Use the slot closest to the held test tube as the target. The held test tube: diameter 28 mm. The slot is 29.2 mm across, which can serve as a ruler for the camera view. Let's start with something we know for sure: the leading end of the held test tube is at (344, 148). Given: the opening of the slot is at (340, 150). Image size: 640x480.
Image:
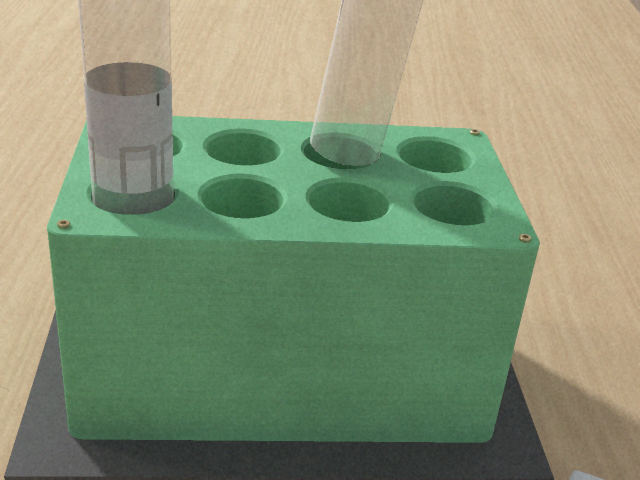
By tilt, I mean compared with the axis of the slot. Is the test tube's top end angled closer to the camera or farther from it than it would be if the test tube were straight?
It's angled closer to the camera.

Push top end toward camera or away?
away

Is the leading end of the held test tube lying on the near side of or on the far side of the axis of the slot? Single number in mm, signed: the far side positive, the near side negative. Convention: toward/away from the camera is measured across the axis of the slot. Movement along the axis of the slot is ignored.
-4.0

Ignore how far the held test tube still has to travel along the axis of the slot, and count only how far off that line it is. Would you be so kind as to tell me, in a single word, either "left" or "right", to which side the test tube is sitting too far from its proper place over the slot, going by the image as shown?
right

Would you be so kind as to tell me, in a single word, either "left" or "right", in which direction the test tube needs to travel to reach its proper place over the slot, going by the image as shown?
left

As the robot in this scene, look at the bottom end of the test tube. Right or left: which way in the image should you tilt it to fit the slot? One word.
right

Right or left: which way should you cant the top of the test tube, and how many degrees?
Left, 7.7 degrees

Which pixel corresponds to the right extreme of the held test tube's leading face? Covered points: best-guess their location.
(375, 155)

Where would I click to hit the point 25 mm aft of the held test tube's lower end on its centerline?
(359, 91)

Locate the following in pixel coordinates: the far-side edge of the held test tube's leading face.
(346, 134)

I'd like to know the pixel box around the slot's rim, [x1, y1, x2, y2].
[304, 133, 377, 167]

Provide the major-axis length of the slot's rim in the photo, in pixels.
73

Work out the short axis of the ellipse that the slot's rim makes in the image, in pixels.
33

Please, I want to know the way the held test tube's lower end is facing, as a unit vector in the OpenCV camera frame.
[-0.21, 0.80, 0.56]

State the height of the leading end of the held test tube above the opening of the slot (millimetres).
2.7

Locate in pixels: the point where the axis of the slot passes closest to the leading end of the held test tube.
(341, 143)

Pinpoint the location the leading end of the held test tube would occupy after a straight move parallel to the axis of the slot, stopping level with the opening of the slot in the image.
(344, 155)

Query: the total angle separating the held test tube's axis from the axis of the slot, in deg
7.9
